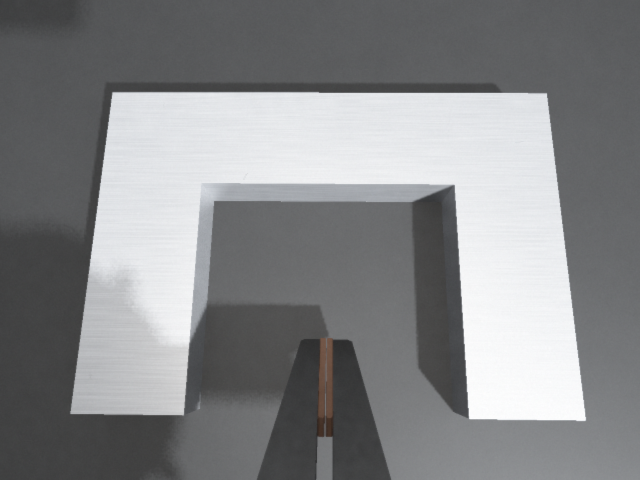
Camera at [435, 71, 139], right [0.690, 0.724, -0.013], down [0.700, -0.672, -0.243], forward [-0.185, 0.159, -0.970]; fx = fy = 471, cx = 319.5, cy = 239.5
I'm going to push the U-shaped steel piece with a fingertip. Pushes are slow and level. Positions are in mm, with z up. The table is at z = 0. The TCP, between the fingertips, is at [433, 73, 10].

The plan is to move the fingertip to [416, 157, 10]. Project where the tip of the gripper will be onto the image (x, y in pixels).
[488, 106]

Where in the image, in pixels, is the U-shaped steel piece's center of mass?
[327, 218]

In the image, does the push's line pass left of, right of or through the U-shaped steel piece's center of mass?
Right of it

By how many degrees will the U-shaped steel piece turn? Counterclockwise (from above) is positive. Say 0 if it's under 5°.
17

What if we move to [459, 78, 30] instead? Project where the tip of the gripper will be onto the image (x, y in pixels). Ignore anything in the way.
[424, 417]
